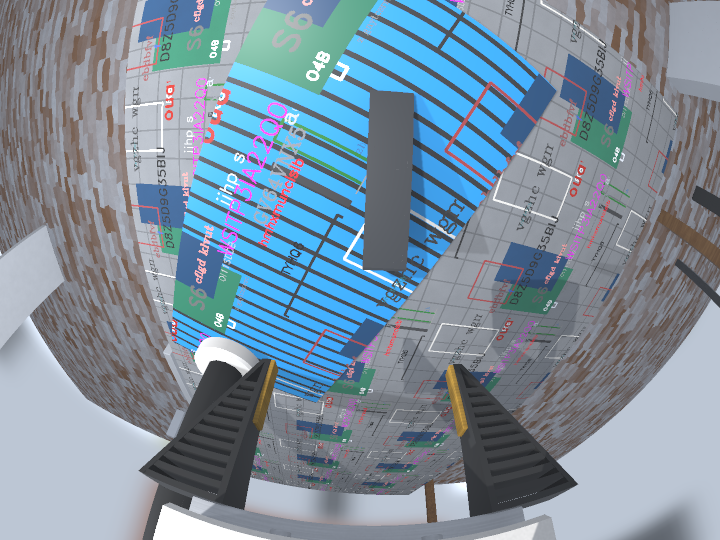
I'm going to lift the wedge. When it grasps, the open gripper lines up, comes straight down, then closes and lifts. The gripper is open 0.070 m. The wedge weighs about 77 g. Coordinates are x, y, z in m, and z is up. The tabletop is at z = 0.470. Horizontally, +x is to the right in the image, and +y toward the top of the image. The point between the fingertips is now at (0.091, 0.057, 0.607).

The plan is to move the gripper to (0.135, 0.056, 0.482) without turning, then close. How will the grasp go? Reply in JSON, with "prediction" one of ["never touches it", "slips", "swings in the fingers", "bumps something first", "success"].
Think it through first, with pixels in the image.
Open fingertips: (377, 237) and (464, 240)
Their height above the table: 0.012 m
Way in: a finger hits the wedge at (372, 260).
Answer: {"prediction": "bumps something first"}
